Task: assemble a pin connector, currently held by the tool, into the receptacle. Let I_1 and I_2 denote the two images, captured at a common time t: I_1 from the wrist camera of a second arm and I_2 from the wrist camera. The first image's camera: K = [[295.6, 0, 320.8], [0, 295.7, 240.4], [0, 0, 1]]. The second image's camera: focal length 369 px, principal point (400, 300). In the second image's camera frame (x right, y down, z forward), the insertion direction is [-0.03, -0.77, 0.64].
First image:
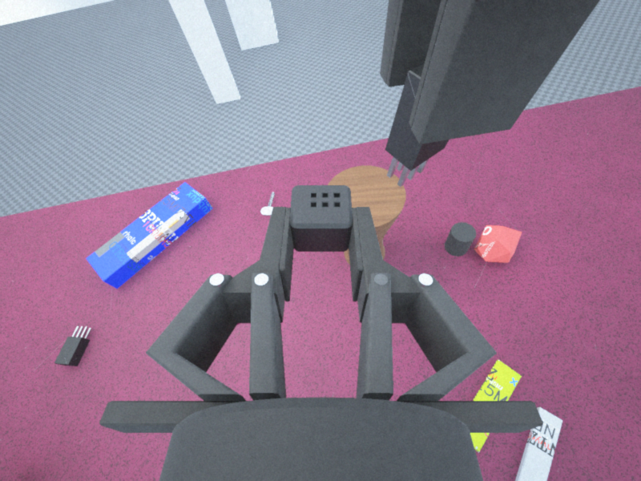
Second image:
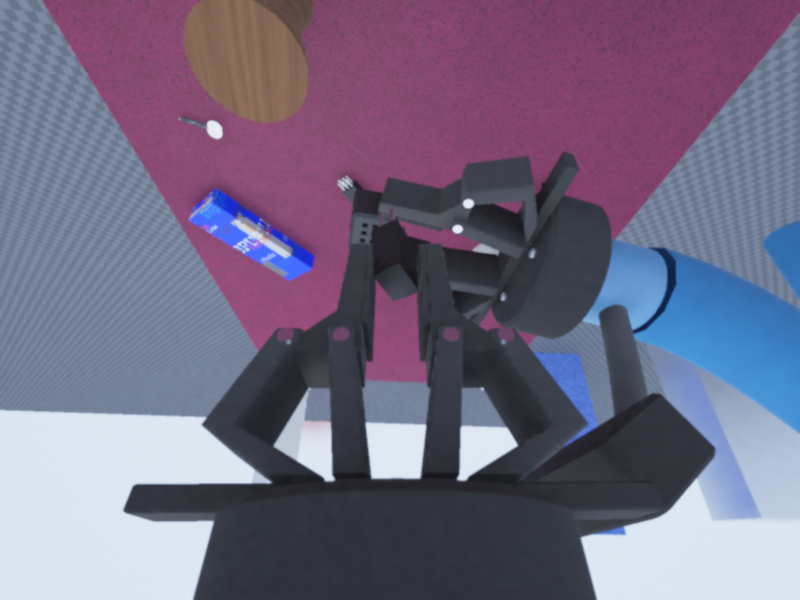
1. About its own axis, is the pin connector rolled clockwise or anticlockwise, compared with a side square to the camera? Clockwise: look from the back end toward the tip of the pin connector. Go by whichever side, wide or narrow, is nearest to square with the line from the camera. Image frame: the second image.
anticlockwise

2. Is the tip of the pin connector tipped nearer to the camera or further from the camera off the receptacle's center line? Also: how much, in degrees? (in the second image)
further, 1.9 degrees

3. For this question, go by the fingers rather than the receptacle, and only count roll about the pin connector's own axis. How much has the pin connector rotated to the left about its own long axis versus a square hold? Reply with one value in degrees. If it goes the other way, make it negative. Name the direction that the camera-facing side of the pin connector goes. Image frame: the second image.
27.4

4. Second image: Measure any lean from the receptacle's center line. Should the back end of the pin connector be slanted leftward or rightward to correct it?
It should be slanted leftward.

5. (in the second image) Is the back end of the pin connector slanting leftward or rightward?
It slants rightward.

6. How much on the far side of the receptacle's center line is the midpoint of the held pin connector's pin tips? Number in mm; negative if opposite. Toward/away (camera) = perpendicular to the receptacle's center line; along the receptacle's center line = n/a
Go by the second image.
-26.5

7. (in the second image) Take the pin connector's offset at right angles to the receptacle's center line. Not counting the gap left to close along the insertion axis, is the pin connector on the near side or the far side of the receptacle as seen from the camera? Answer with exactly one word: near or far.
near

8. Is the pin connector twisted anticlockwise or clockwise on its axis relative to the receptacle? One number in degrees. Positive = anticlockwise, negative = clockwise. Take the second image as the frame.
39.0

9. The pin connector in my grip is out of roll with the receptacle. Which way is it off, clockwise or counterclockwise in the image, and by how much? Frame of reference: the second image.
Counterclockwise, by 39.0°.

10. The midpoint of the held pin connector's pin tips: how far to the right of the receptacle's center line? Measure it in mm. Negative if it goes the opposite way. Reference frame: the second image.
10.9

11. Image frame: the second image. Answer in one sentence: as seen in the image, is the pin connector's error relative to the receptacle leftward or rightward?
Its error is rightward.
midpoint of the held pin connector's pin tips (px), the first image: (404, 173)
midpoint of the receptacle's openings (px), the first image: (325, 199)
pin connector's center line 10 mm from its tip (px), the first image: (413, 152)
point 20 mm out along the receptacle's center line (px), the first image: (326, 165)
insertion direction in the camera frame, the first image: [0.00, 0.51, 0.86]
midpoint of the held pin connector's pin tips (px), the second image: (392, 221)
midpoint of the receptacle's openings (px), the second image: (368, 234)
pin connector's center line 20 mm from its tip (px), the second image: (394, 252)
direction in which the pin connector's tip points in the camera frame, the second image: [-0.06, -0.75, 0.66]
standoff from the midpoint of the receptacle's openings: 22.8 mm
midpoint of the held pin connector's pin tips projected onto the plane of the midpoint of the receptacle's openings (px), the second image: (391, 190)
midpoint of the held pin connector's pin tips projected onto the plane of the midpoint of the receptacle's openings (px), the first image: (391, 211)

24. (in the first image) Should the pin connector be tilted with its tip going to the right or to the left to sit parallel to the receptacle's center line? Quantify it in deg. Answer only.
right, 2.4 degrees
